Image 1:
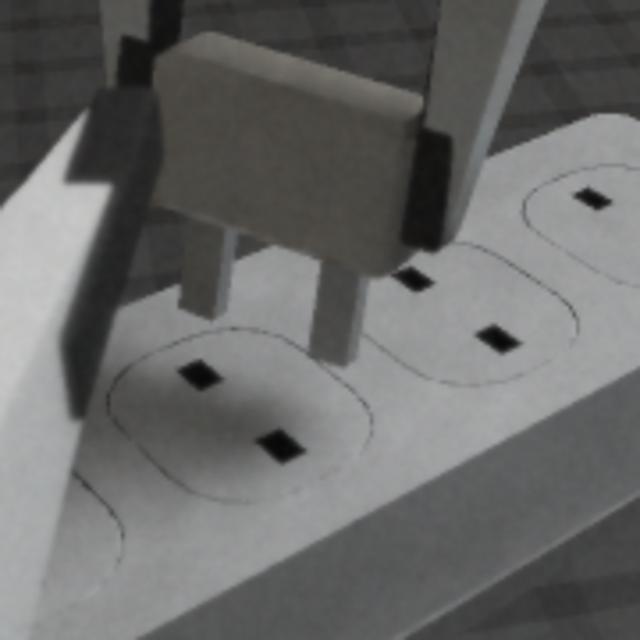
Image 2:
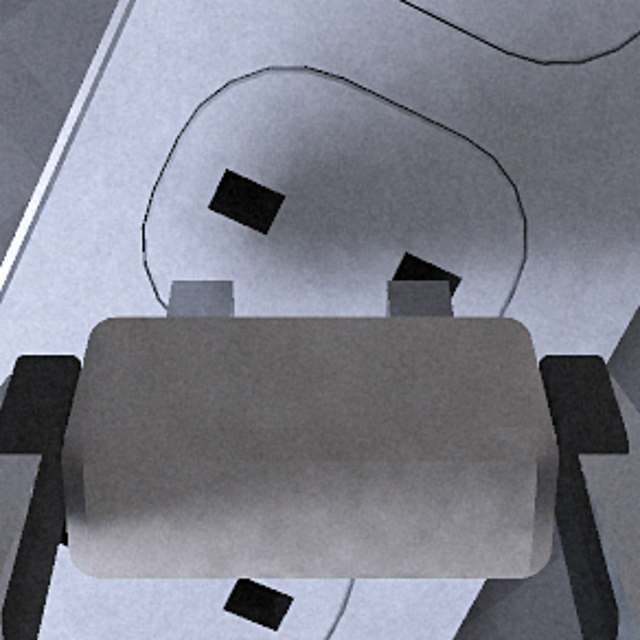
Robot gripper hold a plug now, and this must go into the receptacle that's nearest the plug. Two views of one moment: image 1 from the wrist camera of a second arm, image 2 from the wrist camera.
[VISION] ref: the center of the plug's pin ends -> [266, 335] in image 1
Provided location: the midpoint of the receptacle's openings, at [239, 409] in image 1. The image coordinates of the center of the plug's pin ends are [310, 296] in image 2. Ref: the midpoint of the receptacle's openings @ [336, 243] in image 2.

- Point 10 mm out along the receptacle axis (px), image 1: [236, 356]
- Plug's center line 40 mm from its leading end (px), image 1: [300, 87]
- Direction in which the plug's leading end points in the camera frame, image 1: [-0.17, 0.91, 0.37]
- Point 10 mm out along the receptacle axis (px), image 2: [344, 266]
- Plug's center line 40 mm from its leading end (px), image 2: [310, 505]
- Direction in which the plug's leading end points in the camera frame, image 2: [0.00, -0.49, 0.87]
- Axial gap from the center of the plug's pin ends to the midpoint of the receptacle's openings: 14 mm
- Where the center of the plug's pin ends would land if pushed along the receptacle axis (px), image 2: [300, 262]
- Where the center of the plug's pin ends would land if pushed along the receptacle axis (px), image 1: [268, 408]
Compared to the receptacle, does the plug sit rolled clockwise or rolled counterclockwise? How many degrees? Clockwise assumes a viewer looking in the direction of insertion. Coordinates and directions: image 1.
Counterclockwise, 26°
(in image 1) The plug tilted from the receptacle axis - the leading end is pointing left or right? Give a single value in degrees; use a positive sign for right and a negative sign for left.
-9
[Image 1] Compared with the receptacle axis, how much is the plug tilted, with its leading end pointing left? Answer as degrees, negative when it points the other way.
9
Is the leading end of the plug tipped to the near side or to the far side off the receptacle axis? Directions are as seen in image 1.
Near side
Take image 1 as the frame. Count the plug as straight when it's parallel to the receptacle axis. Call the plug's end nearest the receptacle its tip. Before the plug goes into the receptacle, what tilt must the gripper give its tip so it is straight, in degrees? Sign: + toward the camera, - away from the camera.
-6°
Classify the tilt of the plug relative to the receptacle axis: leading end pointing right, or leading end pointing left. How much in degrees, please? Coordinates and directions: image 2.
Right, 4°
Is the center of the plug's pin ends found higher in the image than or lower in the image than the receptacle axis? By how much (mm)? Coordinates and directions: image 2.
Lower, 2 mm
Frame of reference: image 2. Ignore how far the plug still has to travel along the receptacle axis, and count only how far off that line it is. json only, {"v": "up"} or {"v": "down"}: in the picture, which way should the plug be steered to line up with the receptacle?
{"v": "up"}
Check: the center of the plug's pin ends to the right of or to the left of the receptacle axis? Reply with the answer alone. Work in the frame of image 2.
Left
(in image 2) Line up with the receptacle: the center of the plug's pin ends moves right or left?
Right
